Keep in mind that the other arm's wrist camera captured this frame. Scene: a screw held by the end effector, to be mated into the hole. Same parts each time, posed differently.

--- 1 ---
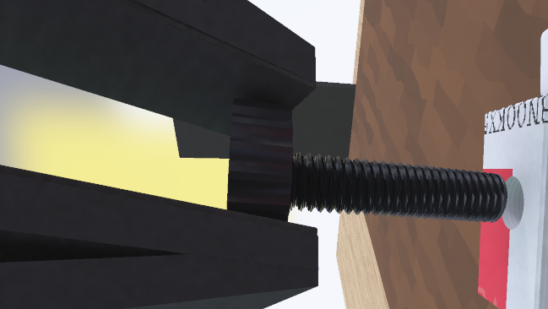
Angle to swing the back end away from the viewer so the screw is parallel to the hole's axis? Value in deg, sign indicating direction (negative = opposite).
8
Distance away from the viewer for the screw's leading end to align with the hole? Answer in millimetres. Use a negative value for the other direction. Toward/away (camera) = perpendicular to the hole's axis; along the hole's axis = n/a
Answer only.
1
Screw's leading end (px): (494, 198)
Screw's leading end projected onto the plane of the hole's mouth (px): (516, 198)

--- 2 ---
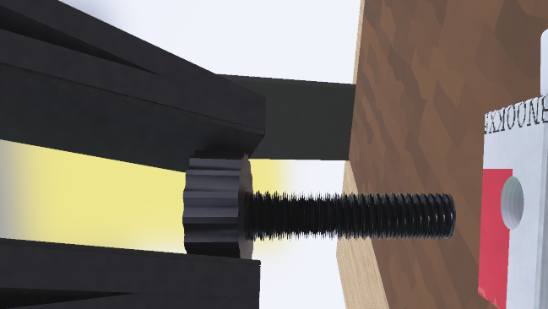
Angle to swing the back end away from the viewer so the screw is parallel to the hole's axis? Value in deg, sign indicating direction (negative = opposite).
0
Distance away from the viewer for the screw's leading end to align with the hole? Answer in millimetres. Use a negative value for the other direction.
-4
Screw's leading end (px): (449, 216)
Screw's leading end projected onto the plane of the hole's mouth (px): (499, 216)

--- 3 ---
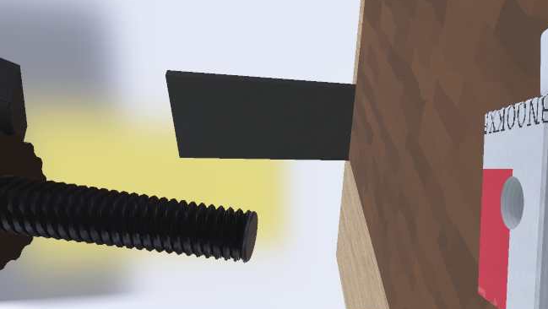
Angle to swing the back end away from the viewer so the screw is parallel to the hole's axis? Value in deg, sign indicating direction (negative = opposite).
-4
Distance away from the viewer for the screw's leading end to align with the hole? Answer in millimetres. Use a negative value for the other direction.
-2
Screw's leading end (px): (252, 236)
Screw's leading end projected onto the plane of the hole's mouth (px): (503, 234)

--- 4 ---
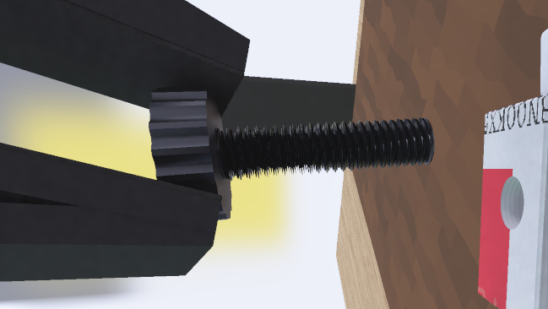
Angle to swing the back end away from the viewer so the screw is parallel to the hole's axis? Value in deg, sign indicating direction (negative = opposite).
3
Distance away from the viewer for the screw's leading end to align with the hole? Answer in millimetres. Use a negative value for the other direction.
-5
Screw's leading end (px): (427, 141)
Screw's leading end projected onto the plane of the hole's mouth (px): (499, 144)
